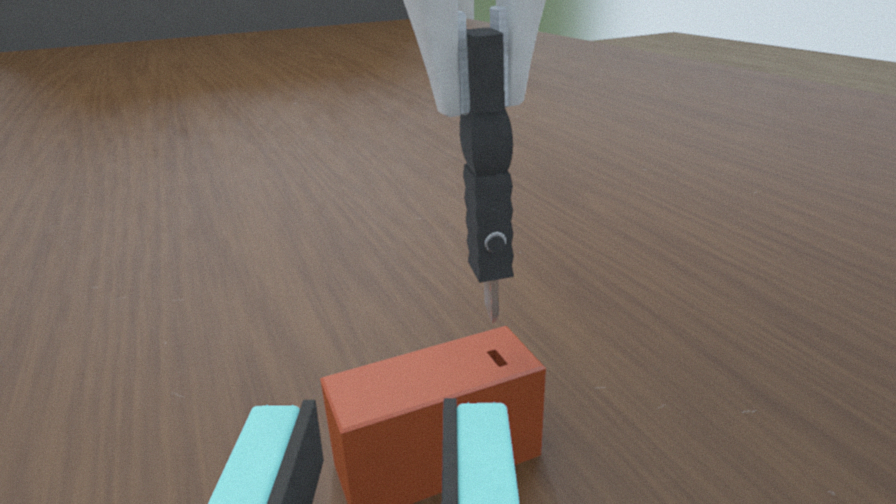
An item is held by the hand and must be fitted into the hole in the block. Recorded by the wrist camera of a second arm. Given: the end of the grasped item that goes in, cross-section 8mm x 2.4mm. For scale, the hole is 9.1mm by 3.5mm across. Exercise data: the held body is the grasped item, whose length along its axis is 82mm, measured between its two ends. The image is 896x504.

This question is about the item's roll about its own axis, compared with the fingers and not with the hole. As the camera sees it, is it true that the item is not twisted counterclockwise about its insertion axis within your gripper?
Yes

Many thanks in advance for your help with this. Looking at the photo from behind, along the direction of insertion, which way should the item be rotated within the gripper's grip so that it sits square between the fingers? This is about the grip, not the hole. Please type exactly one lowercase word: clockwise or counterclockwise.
counterclockwise

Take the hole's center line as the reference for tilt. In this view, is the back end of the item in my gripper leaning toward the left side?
Yes

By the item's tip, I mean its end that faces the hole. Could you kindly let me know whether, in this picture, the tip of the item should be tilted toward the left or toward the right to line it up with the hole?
The tip should be tilted toward the left.

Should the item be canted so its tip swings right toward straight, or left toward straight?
Left

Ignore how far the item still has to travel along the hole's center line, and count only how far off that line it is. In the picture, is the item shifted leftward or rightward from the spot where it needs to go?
It's shifted leftward.

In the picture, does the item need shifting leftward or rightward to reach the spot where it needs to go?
It needs shifting rightward.

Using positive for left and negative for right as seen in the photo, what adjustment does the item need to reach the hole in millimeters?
-2 mm

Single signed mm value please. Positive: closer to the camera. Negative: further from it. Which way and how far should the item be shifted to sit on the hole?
-4

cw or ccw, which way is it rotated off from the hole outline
cw

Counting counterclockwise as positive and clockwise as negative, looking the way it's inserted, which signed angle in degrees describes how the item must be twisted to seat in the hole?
11°

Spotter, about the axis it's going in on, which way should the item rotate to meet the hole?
Counterclockwise
